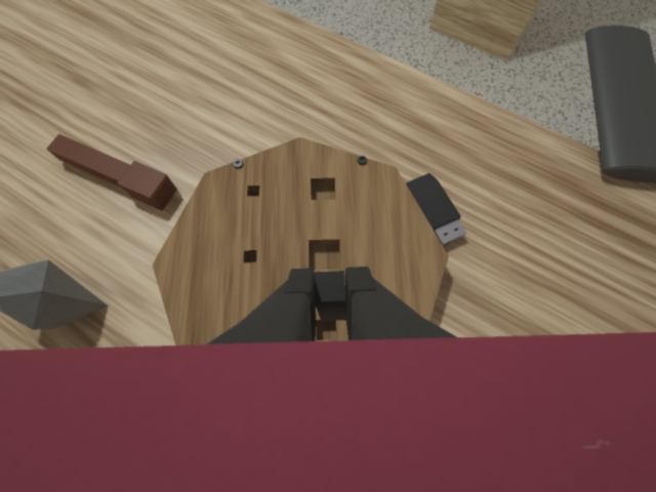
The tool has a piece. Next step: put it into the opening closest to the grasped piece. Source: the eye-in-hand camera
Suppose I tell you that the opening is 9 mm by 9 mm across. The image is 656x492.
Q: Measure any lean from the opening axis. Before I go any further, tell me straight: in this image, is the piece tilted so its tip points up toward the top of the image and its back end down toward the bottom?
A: No

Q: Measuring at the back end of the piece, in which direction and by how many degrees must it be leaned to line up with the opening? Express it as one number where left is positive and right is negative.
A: -2.5°

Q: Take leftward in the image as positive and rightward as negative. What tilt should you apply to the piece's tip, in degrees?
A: 2.5°

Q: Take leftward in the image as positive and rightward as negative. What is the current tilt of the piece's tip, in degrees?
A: -2.5°

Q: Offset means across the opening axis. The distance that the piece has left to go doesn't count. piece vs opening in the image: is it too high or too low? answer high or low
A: high

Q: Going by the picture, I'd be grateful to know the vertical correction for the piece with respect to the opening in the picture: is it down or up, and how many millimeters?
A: Down, 1 mm

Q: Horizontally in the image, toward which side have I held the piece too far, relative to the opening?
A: The right.
